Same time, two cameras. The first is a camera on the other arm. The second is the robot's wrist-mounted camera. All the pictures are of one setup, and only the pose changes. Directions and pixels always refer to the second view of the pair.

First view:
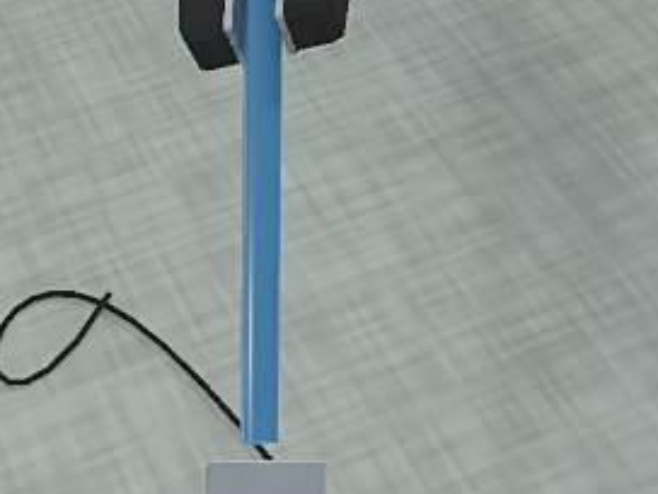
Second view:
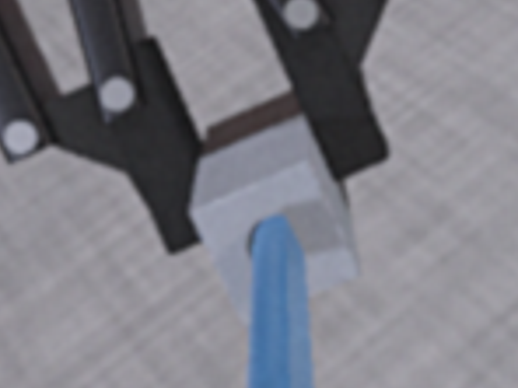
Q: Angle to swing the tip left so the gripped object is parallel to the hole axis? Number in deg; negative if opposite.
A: 0.0

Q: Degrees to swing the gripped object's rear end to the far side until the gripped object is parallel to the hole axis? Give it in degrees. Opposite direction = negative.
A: 0.0

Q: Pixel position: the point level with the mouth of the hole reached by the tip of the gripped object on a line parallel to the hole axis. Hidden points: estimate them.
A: (280, 233)

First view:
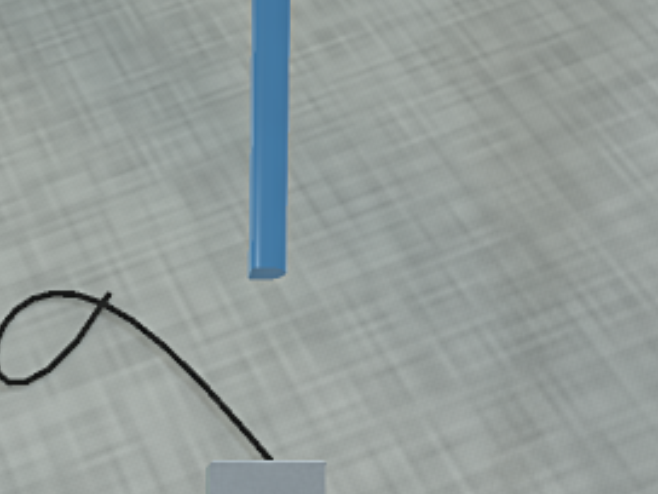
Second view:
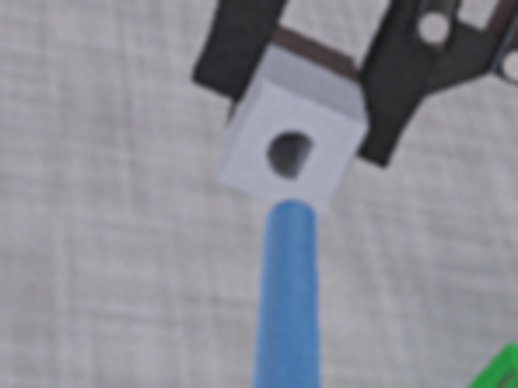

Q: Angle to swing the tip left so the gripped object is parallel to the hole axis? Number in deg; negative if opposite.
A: 0.3

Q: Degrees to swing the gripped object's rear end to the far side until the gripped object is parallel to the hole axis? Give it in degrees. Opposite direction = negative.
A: 0.1

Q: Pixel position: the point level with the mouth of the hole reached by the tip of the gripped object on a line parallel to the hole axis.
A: (292, 155)
